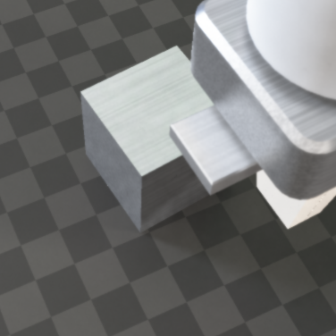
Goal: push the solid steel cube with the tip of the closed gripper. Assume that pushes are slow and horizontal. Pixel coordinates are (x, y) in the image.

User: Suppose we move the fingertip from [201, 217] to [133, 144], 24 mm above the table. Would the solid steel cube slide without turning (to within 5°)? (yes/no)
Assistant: no
